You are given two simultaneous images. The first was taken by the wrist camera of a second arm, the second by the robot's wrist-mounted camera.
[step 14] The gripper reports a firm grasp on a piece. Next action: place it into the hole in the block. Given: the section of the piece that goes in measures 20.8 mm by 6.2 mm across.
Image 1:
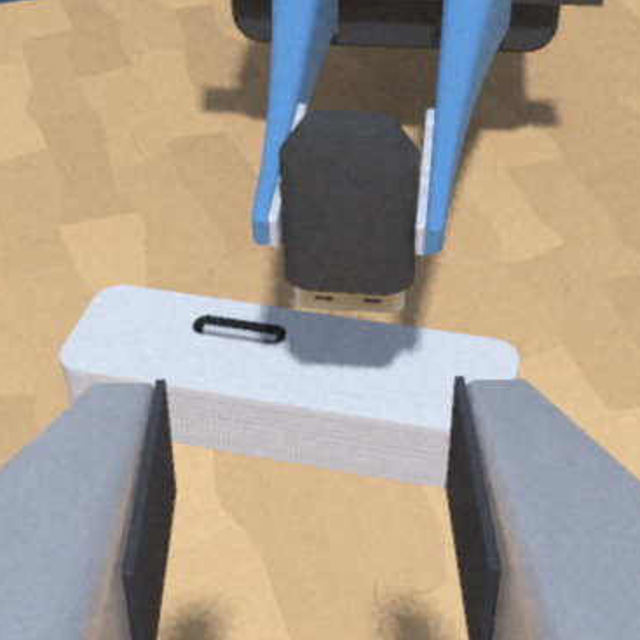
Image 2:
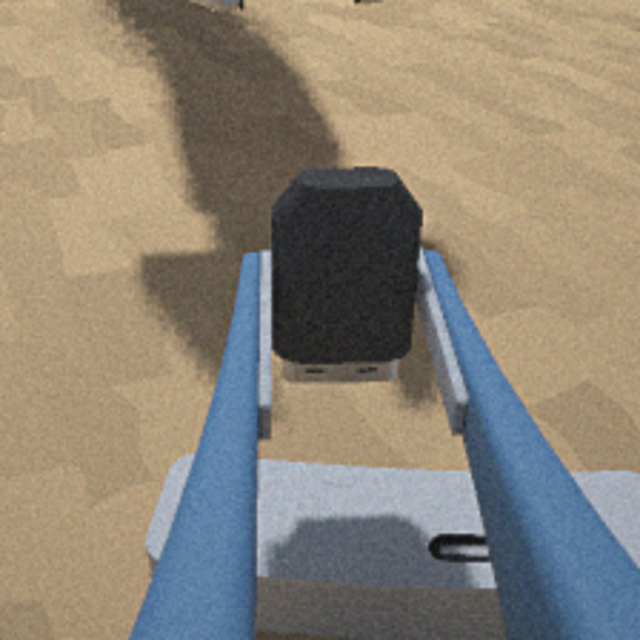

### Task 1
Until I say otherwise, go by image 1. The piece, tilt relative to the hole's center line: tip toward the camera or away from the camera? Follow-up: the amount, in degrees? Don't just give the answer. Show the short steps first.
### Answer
If it were straight, the piece would be seen about 52° from end-on
It's seen about 52° from end-on
Its upper end leans 52 - 52 = 0°
Answer: 0°
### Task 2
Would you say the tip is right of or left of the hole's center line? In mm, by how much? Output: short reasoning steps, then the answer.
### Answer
Tip at (349, 301), hole at (239, 329)
Gap along the axis ≈ 26.3 mm
Pushed straight in, it lands at (350, 402)
Its miss has a component of 107.0 px right
Scale that way ≈ 4.69 px/mm
Offset = 107.0 / 4.69 = 22.8 mm
Answer: 22.8 mm right
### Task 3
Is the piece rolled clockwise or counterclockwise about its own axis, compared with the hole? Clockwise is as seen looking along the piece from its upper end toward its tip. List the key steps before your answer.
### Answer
Across its tip, its midline runs from (295, 298) to (404, 304)
Matched to the hole, that would run from (297, 294) to (403, 309)
So it's rolled about 8° counterclockwise
Answer: counterclockwise
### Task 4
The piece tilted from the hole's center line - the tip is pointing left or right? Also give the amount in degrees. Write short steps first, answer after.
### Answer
Tip at (349, 301)
30 mm back along its center line: (349, 165)
If it were straight, that would be at (349, 165)
The difference has a component of 0.0 px right
At about 5.75 px/mm, that's 0.0 / 5.75 = 0.0 mm
Its upper end leans asin(0.0 / 30) = 0° that way
Answer: 0°
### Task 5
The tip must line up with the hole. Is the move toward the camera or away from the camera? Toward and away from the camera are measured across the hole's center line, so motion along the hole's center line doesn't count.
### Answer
away
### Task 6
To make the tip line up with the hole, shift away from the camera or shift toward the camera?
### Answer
away
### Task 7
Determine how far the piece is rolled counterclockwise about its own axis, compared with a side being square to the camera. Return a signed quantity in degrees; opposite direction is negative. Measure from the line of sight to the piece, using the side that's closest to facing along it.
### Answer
-6
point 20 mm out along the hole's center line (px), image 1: (233, 256)
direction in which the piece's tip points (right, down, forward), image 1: [0.01, 0.76, 0.65]
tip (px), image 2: (339, 373)
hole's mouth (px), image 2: (487, 548)
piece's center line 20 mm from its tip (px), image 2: (344, 278)
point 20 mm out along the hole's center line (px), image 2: (505, 471)
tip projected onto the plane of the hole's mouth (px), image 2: (333, 477)
